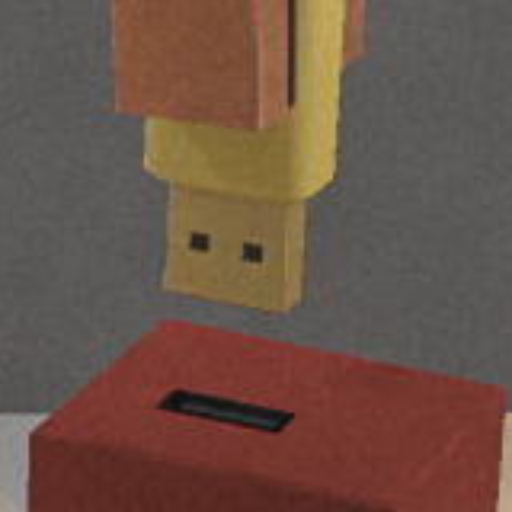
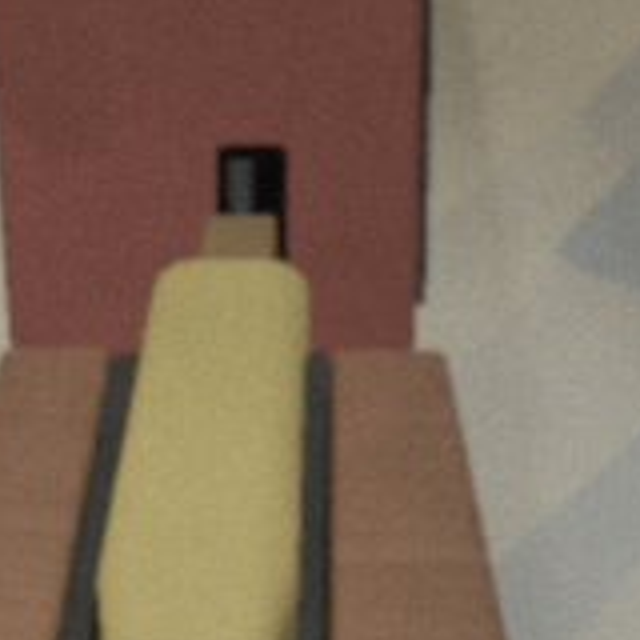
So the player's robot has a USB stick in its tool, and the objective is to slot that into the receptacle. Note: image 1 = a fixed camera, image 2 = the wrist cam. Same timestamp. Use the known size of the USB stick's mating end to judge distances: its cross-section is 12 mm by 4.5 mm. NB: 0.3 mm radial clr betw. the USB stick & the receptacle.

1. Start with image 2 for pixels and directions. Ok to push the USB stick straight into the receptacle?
Yes. It's lined up and straight, so push it straight in.
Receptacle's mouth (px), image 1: [226, 411]
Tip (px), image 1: [232, 295]
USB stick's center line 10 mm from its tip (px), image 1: [237, 196]
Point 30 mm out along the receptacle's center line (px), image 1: [241, 114]
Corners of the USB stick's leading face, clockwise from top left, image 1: [163, 291], [182, 275], [301, 299], [282, 316]
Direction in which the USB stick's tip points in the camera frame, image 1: [-0.10, 0.93, 0.36]
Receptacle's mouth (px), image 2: [252, 227]
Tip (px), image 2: [242, 297]
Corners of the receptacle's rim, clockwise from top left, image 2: [215, 145], [287, 144], [289, 306], [219, 306]
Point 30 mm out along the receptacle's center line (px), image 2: [232, 428]
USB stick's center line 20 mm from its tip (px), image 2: [226, 443]
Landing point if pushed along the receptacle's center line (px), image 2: [249, 227]
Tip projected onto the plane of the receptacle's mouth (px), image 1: [226, 410]
